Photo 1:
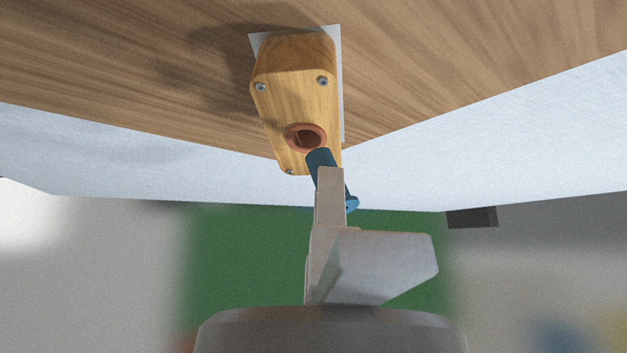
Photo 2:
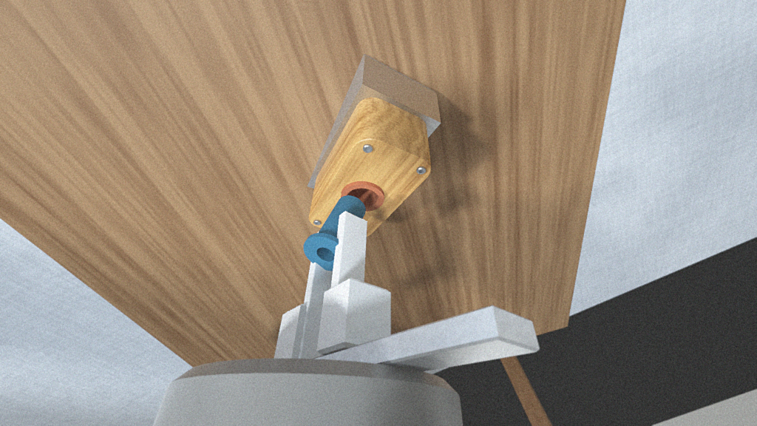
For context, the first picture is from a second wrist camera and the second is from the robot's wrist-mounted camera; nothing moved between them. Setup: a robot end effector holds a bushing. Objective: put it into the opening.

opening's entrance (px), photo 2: [362, 198]
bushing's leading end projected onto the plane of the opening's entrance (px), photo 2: [352, 192]
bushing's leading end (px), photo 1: [317, 155]
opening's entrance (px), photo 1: [306, 140]
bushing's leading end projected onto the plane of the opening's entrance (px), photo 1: [318, 142]
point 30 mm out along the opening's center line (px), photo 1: [303, 191]
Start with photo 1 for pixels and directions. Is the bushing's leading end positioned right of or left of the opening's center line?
right
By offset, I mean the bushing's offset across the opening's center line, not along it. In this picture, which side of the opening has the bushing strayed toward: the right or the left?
It has strayed toward the right.
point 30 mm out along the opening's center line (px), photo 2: [358, 254]
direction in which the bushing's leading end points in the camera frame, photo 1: [-0.33, -0.82, 0.47]
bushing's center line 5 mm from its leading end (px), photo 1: [321, 163]
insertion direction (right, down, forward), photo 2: [0.02, -0.80, 0.59]
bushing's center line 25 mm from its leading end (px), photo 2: [330, 245]
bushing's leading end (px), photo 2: [351, 207]
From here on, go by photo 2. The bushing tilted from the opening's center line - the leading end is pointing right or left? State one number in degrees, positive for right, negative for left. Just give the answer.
15
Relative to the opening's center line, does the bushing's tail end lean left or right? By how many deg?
left, 15 degrees
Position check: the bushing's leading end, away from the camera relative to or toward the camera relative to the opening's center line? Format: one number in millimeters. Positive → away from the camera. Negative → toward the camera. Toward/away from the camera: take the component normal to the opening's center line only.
-4
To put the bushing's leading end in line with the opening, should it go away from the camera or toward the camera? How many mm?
away, 4 mm
